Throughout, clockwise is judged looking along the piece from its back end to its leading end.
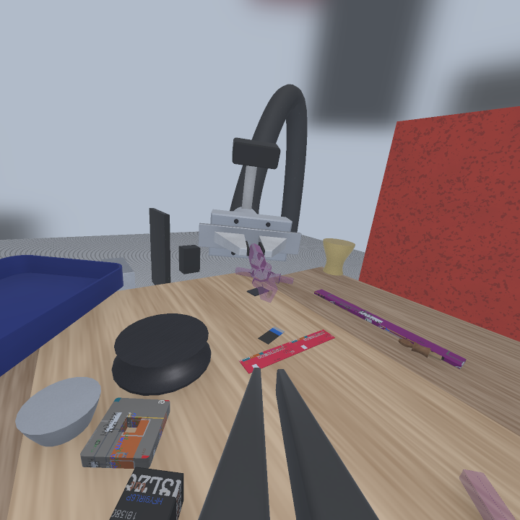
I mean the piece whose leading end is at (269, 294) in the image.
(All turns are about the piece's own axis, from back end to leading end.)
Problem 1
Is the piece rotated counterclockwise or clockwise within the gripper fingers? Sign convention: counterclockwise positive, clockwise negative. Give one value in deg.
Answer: +19.0
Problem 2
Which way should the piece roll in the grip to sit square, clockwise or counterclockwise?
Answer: clockwise
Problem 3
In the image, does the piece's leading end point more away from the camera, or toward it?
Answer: toward
